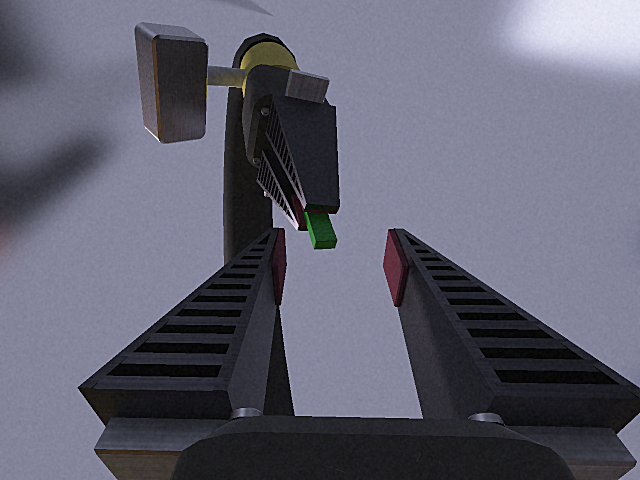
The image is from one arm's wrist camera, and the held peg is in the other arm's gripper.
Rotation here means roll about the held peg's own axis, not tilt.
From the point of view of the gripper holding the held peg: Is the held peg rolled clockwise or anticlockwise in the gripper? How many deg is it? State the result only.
clockwise, 7°
